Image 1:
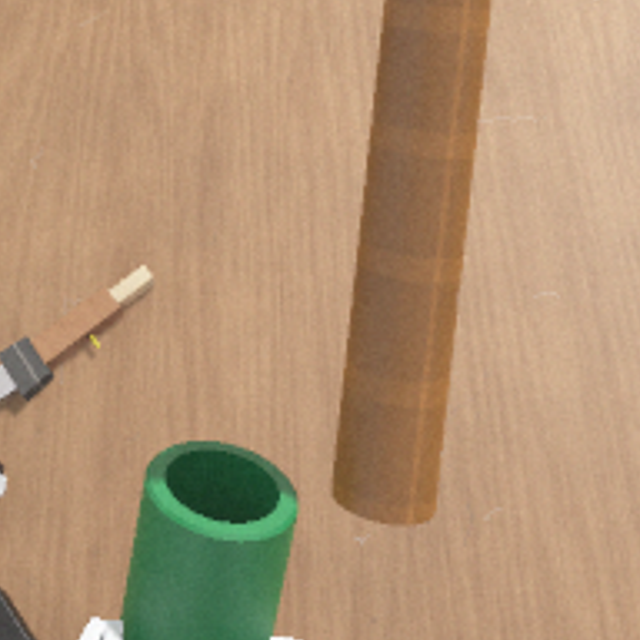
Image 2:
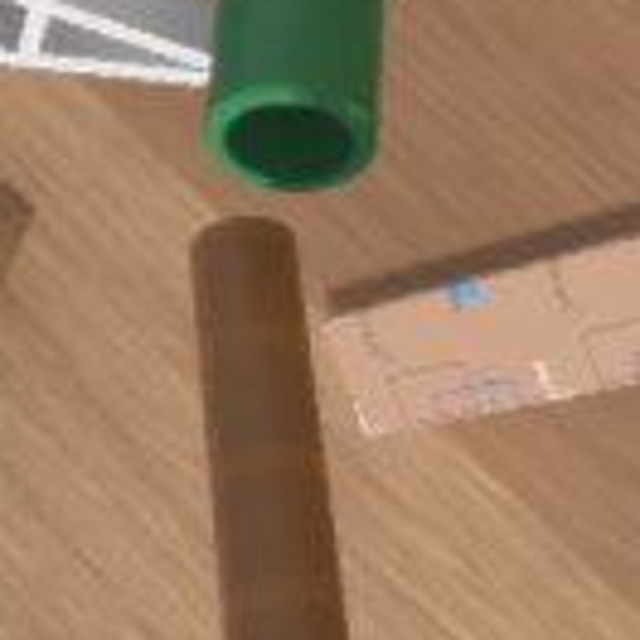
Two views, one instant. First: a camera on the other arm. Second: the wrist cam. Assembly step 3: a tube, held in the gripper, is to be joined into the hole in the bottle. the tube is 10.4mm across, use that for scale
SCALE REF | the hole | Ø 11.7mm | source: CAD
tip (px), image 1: [382, 499]
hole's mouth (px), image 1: [222, 484]
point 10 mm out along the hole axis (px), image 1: [239, 395]
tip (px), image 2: [242, 247]
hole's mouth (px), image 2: [289, 143]
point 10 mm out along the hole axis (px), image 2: [281, 237]
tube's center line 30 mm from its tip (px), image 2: [275, 537]
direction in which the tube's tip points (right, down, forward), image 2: [-0.11, -0.81, 0.57]
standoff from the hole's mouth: 1.1 mm
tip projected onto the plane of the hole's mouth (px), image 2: [243, 237]
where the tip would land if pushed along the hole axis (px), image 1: [380, 509]
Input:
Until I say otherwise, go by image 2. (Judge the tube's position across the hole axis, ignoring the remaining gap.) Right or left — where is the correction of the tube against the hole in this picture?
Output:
Right
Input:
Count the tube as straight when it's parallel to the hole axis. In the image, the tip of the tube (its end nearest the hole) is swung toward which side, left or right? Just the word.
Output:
left
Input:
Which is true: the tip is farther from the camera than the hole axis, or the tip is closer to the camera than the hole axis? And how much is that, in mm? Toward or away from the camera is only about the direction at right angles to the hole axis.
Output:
farther, 15.8 mm
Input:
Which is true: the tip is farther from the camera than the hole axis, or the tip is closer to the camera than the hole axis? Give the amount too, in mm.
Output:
farther, 15.8 mm
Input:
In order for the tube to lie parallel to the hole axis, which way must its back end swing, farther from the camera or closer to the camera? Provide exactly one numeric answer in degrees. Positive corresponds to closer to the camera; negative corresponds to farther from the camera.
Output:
-1
